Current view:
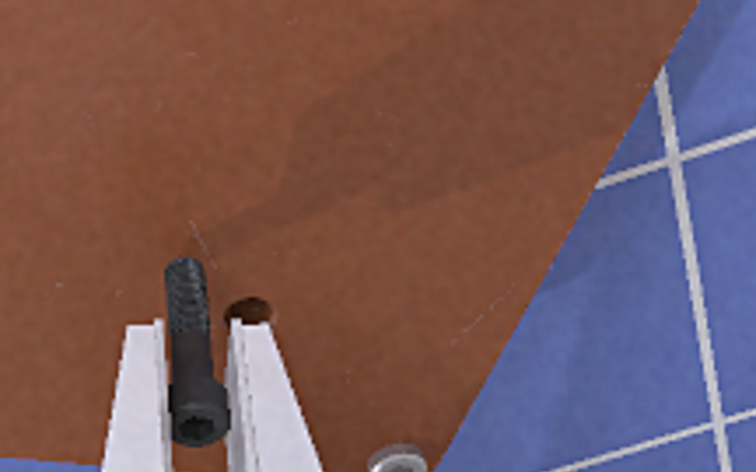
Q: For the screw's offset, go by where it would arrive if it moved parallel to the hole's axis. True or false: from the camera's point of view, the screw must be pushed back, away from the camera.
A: True

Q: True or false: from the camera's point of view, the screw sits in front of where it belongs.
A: True

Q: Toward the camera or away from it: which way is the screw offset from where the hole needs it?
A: Toward

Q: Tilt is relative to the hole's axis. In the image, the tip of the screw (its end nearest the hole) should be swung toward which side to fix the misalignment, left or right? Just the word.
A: left

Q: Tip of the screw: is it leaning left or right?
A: Right.

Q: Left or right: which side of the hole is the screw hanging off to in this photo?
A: left

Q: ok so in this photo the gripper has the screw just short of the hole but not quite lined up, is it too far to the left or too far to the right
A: too far to the left

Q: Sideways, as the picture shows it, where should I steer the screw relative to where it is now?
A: Further right

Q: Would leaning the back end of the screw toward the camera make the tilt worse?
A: No

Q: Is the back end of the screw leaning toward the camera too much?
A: No

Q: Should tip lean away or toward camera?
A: away
